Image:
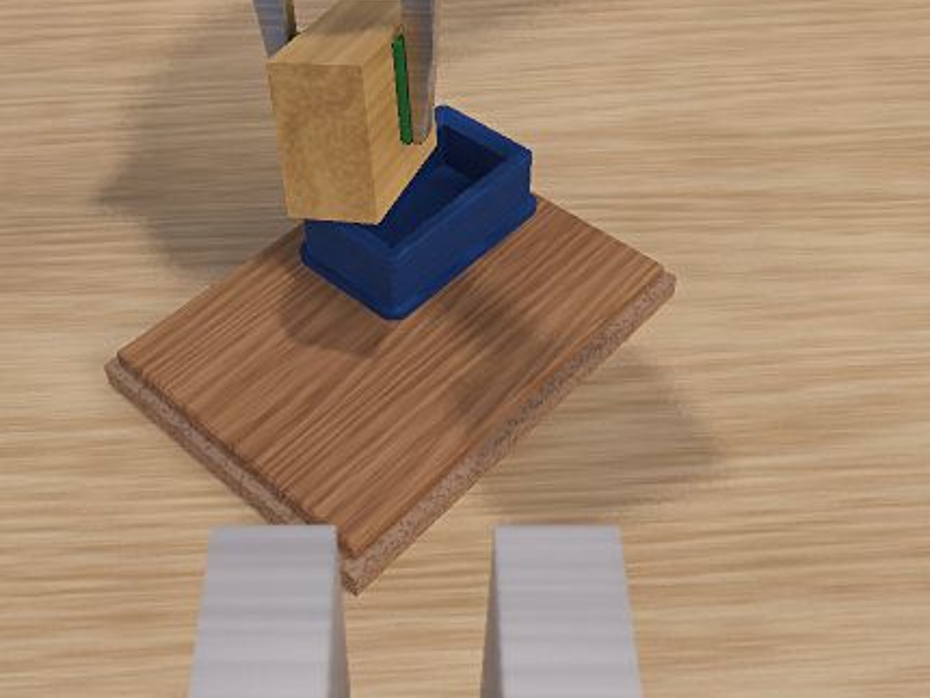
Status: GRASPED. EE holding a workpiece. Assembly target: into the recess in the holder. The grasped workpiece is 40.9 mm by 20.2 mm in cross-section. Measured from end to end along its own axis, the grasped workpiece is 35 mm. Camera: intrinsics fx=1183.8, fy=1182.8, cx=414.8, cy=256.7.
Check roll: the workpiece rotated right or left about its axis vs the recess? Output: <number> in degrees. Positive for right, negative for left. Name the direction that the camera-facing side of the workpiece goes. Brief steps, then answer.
Across its lower end, its midline runs from x=324, y=177 to x=409, y=182
Matched to the recess, that would run from x=335, y=169 to x=399, y=191
So it's rolled about 26° right
=> 26

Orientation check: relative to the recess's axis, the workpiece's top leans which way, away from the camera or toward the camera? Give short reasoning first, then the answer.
If it were straight, the workpiece would be seen about 49° from end-on
It's seen about 65° from end-on
Its top leans 65 - 49 = 16° away from the camera, so its lower end points toward the camera
=> Away

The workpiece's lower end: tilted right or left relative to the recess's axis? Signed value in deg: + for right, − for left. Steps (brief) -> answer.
Lower end at x=366, y=180
30 mm back along its center line: x=352, y=50
If it were straight, that would be at x=359, y=69
The difference has a component of 6.7 px left
At about 4.83 px/mm, that's 6.7 / 4.83 = 1.4 mm
Its top leans asin(1.4 / 30) = 3° that way, so its lower end points right
=> 3

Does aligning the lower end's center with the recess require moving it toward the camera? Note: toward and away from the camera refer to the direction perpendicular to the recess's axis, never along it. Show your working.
Lower end at x=366, y=180, recess at x=419, y=175
Gap along the axis ≈ 16.5 mm
Pushed straight in, it lands at x=370, y=233
Its miss has a component of 55.8 px toward the camera
Scale that way ≈ 2.82 px/mm
Offset = 55.8 / 2.82 = 19.8 mm
=> No

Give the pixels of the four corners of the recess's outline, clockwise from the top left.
x=327, y=199, x=444, y=118, x=507, y=152, x=391, y=240

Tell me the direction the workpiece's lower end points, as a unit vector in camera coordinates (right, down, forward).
[0.08, 0.87, 0.48]
